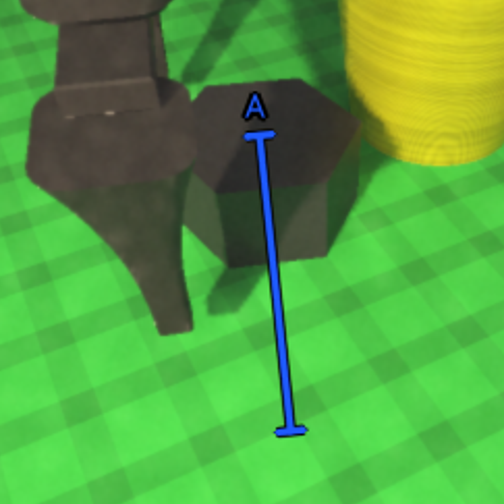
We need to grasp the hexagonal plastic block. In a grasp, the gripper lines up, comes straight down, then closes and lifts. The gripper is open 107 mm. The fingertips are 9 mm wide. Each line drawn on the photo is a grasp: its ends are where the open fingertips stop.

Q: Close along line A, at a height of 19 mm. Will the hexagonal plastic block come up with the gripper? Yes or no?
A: No
